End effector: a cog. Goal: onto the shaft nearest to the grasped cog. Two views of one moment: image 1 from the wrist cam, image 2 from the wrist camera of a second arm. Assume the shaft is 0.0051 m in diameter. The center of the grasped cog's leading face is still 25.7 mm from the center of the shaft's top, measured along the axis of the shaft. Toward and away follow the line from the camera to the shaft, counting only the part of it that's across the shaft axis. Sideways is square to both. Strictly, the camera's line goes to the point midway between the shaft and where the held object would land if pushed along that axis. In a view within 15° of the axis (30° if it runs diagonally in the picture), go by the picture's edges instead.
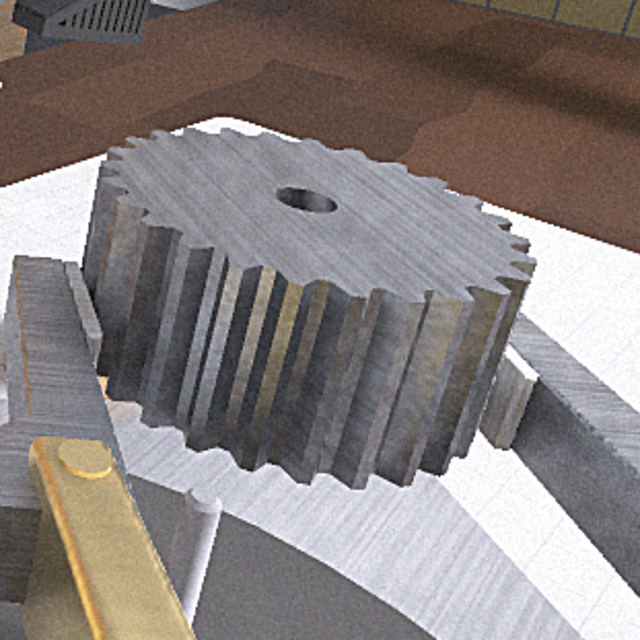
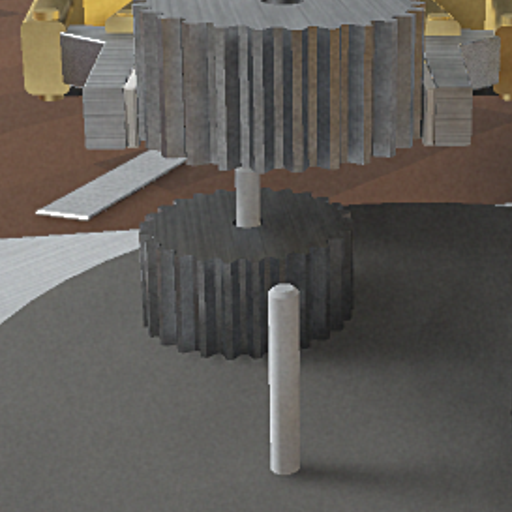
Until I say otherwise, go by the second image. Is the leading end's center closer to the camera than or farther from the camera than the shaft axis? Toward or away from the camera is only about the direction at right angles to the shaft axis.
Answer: farther

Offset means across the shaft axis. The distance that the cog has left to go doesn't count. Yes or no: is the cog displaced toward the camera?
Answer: No

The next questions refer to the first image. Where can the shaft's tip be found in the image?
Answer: (204, 495)

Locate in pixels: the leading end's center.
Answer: (262, 363)

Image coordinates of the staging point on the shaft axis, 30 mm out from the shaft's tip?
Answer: (253, 302)

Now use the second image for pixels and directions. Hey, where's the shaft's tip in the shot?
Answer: (283, 287)

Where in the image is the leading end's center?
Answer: (284, 128)

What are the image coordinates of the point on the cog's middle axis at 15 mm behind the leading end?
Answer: (283, 41)

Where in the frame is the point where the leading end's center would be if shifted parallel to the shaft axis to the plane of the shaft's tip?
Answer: (285, 270)

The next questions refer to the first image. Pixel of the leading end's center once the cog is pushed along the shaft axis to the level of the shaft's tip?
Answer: (217, 532)

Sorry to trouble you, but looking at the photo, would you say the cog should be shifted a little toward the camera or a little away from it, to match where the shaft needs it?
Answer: away

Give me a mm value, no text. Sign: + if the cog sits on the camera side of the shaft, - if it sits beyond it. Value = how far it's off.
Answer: 6.7

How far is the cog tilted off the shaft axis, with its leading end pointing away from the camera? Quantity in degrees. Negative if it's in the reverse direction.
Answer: 0.0
